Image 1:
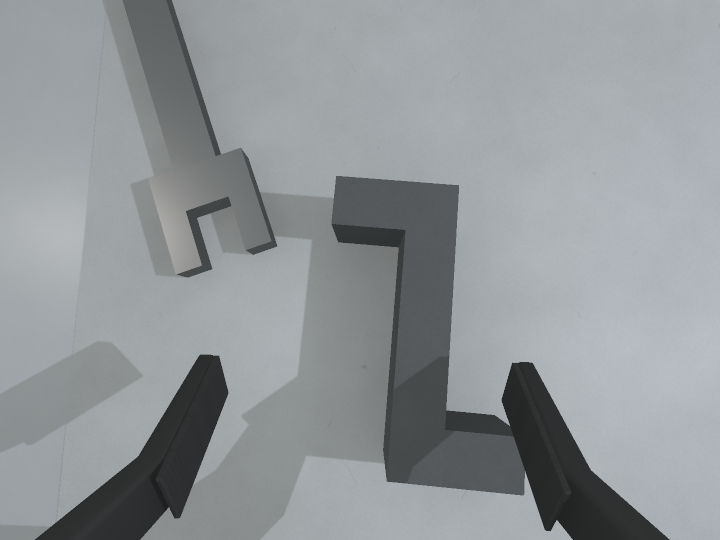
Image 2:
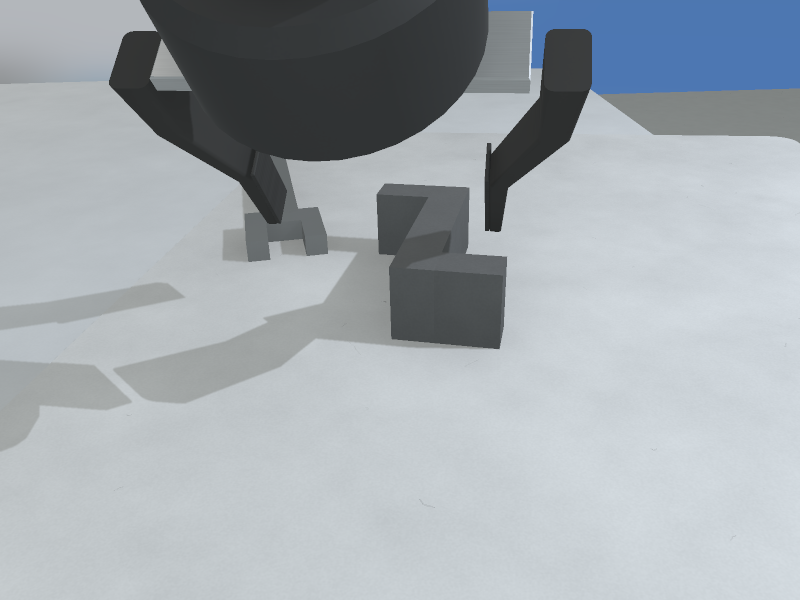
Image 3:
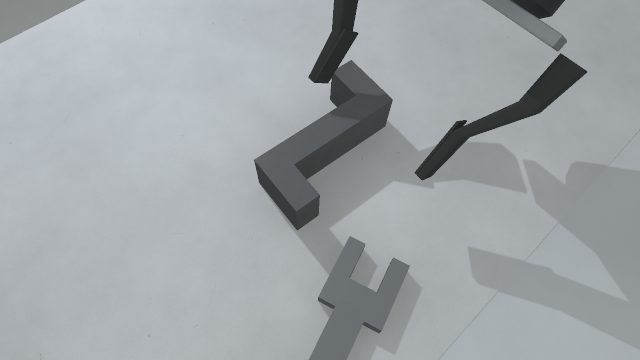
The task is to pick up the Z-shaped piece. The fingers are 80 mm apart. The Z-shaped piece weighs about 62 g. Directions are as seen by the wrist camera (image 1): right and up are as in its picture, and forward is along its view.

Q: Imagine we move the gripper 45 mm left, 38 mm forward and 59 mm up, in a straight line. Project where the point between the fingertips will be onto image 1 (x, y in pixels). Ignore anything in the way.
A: [244, 194]

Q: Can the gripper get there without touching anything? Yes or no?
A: No
